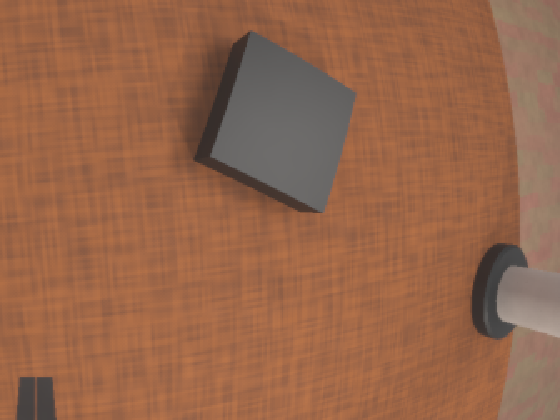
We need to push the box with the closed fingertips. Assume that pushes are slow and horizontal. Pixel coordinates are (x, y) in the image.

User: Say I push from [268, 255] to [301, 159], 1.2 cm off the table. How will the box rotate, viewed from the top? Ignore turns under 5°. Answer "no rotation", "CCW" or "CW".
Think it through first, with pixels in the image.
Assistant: In the image, it goes mostly up.
The center of mass is at [279, 124].
The push's line passes right of the center of mass.
Pushing up, right of the center of mass, turns it counterclockwise.
Answer: CCW
